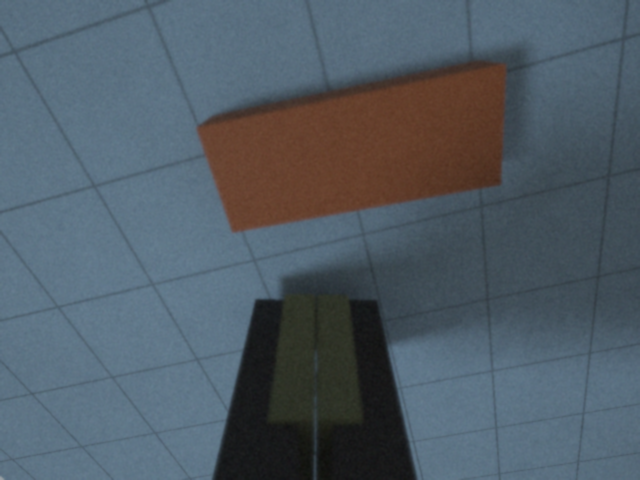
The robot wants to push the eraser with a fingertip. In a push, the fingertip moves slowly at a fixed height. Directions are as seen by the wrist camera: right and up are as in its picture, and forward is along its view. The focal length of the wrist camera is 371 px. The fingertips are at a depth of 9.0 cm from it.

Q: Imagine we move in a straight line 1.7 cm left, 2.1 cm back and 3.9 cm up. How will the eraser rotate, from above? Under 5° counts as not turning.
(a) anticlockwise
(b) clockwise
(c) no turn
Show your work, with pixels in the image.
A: The push goes from (316, 335) to (220, 152).
In the image, it goes mostly up.
The center of mass is at (351, 149).
The push's line passes left of the center of mass.
Pushing up, left of the center of mass, turns it clockwise.
Answer: b
